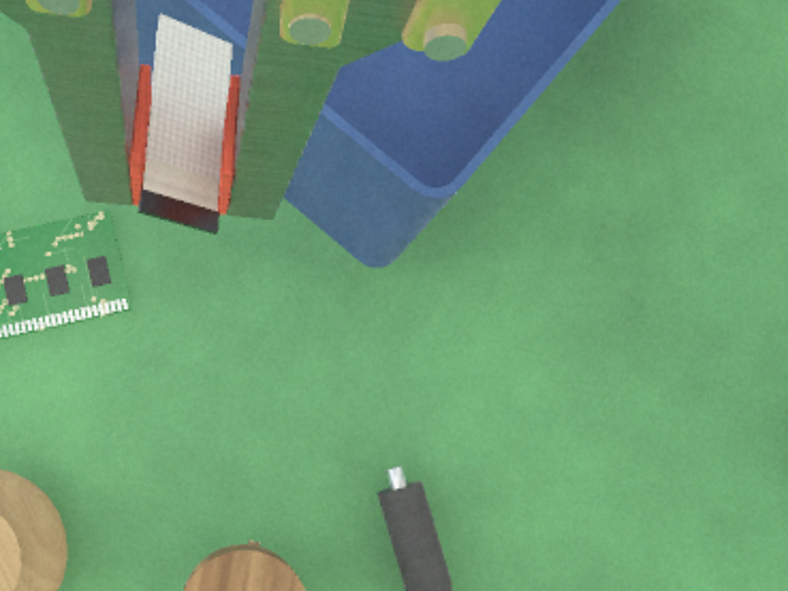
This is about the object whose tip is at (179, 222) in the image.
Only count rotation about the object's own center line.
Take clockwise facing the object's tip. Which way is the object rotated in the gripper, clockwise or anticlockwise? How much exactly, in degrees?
Clockwise, 25°
